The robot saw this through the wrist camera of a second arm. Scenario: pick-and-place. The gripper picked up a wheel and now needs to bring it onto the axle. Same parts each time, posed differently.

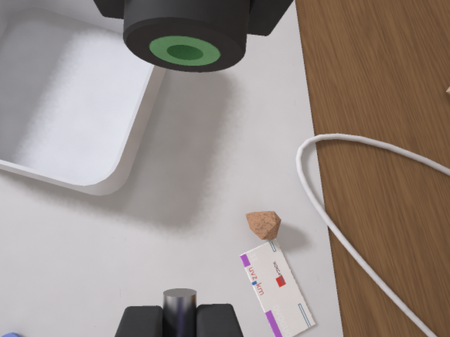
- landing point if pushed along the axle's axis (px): [183, 298]
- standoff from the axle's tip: 64 mm

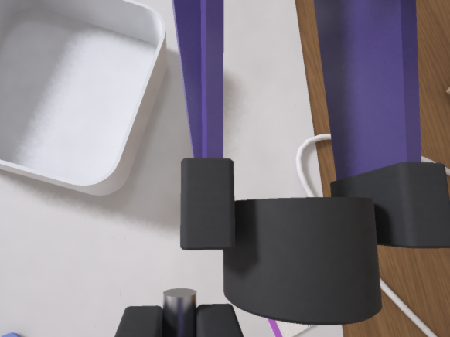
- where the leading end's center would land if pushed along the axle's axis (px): [296, 302]
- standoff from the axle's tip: 1 mm

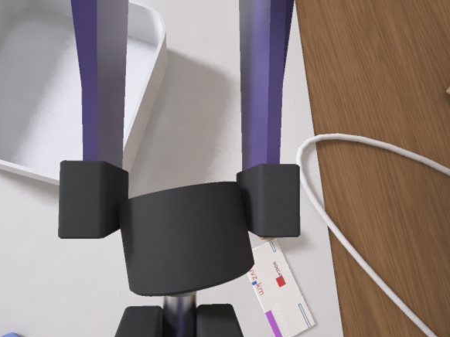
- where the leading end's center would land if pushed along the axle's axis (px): [193, 292]
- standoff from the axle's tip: 4 mm

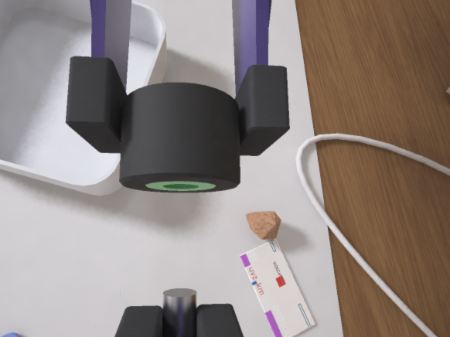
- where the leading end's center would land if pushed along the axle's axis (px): [179, 292]
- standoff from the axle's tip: 28 mm

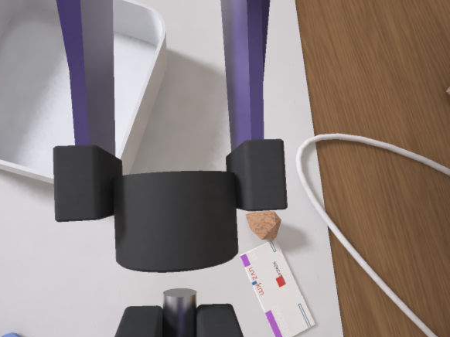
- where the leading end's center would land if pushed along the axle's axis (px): [178, 290]
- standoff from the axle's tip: 9 mm

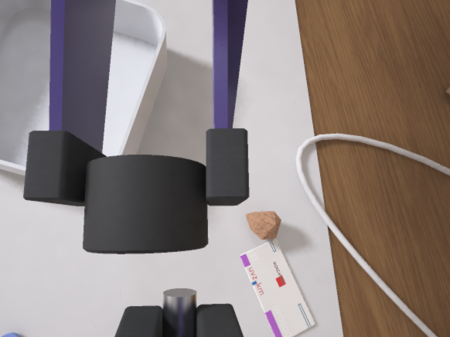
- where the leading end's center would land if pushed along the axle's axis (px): [147, 291]
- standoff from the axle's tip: 11 mm

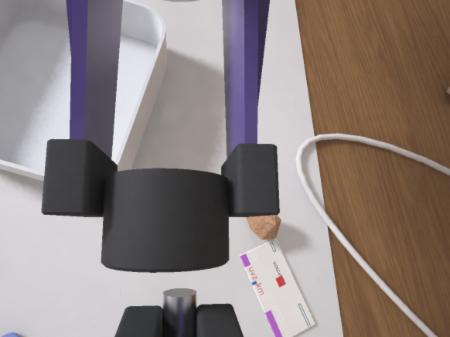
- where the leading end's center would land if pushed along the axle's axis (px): [166, 293]
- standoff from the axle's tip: 8 mm

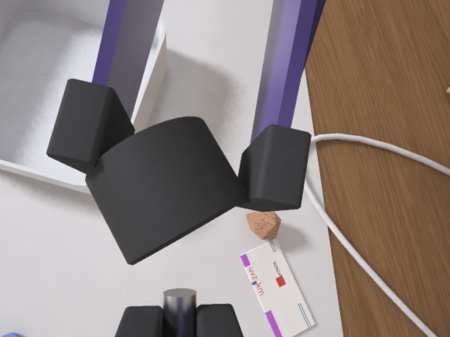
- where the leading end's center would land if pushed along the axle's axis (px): [191, 300]
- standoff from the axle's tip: 16 mm
